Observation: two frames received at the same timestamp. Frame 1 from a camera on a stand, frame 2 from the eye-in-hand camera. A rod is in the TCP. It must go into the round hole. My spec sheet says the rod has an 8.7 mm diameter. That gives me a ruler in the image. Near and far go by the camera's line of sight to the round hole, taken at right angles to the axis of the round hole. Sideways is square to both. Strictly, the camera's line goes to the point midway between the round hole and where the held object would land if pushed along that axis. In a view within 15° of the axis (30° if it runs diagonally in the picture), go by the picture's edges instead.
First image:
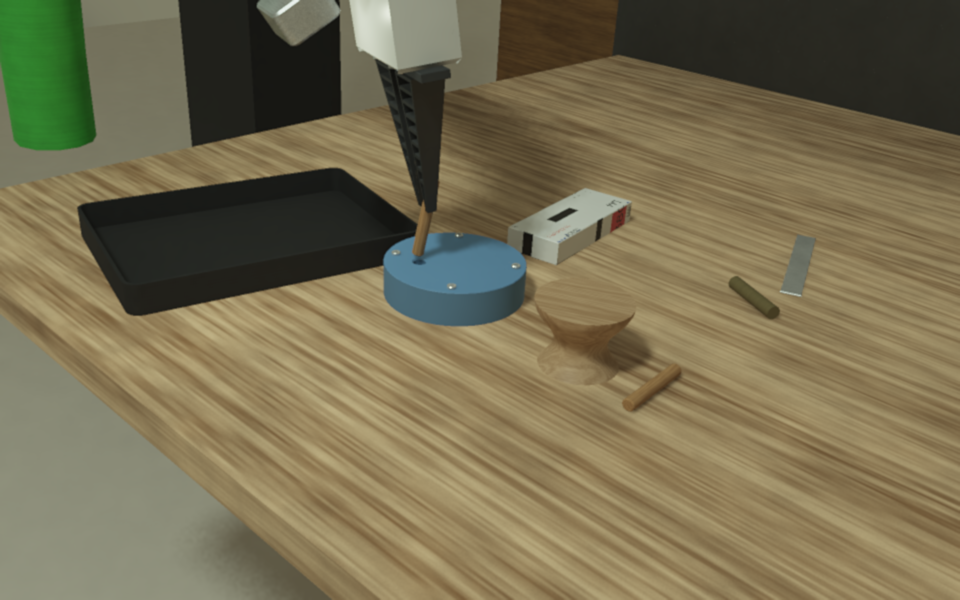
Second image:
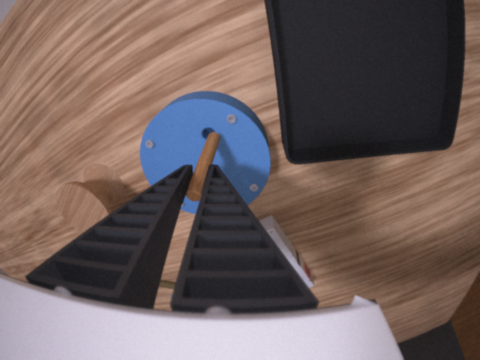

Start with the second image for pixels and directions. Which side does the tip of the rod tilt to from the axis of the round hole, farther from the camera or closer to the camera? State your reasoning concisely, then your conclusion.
If it were straight, the rod would be seen about 24° from end-on
It's seen about 34° from end-on
Its tail end leans 34 - 24 = 10° farther from the camera, so its tip points closer to the camera
Answer: closer

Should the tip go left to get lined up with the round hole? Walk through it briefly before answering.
Tip at (214, 136), round hole at (208, 134)
Gap along the axis ≈ 3.8 mm
Pushed straight in, it lands at (215, 134)
Its miss has a component of 6.1 px right
Scale that way ≈ 1.39 px/mm
Offset = 6.1 / 1.39 = 4.4 mm
Answer: yes
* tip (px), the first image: (417, 254)
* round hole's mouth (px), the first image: (419, 261)
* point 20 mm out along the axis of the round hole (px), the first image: (420, 236)
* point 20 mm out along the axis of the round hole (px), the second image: (203, 146)
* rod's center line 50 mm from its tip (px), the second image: (197, 185)
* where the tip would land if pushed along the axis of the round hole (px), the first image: (417, 258)

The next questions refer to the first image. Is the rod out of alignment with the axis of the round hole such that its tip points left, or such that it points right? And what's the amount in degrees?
left, 10°

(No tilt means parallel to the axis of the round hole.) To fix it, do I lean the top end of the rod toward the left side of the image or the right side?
Left side

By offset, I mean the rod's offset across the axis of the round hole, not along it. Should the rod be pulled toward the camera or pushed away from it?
pulled
